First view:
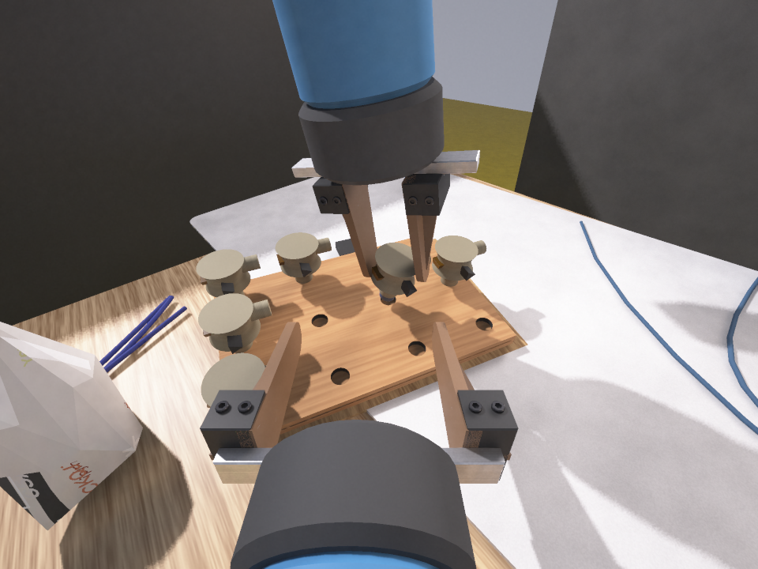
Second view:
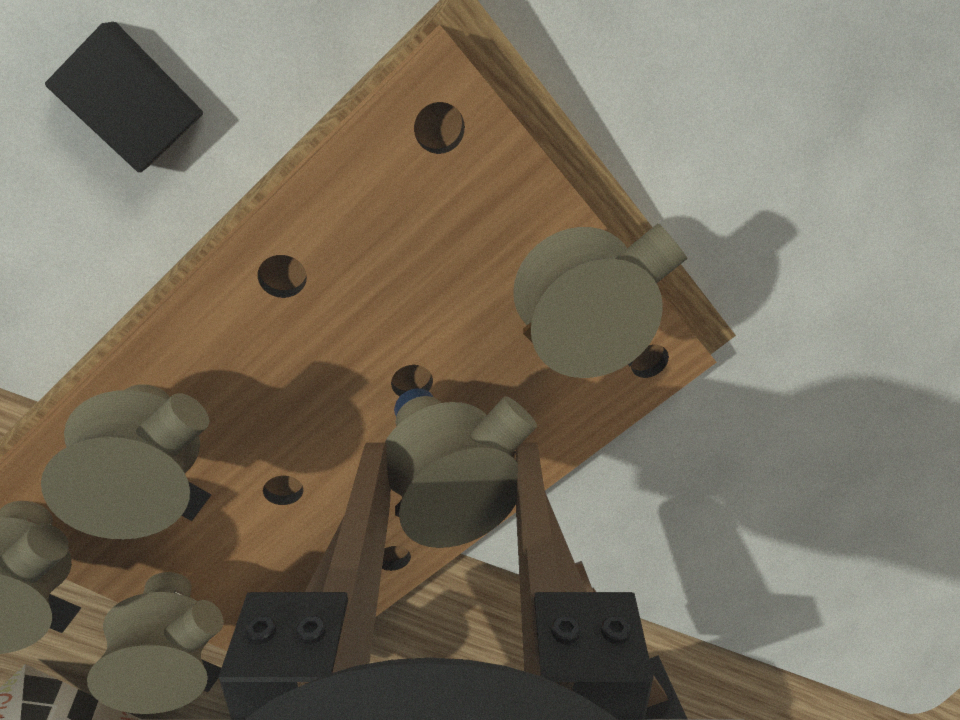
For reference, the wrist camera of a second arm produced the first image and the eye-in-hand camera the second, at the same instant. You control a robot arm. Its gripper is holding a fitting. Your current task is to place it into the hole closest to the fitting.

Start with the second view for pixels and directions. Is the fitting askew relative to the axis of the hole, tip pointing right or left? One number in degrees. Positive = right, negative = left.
-11

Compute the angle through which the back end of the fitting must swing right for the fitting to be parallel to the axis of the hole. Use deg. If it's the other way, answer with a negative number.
-11

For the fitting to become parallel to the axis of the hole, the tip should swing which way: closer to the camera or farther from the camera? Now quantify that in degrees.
3° farther

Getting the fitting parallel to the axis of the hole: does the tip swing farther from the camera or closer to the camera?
Farther

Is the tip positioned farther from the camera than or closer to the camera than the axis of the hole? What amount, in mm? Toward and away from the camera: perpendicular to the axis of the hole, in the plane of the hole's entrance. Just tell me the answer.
2.6 mm farther

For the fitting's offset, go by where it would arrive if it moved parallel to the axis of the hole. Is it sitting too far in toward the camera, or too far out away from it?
Too far out away from it

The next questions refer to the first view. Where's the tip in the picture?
(386, 295)

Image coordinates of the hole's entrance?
(388, 299)

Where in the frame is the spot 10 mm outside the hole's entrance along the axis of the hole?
(388, 289)

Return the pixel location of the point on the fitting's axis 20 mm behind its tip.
(392, 277)

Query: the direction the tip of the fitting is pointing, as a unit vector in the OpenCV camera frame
[-0.18, 0.63, 0.76]

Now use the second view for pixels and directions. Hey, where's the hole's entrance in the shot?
(412, 382)

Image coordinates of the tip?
(413, 404)

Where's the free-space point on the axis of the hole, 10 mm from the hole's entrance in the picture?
(416, 403)

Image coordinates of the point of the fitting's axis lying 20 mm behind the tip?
(437, 451)

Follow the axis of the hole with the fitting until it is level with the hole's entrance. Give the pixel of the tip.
(411, 390)

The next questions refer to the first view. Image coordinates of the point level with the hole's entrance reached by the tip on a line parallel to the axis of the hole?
(386, 301)

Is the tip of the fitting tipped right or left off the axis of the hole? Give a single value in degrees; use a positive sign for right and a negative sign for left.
-10

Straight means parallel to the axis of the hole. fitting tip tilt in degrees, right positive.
-10

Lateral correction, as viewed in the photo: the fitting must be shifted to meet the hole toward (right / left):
Right

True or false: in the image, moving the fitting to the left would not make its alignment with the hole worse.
False
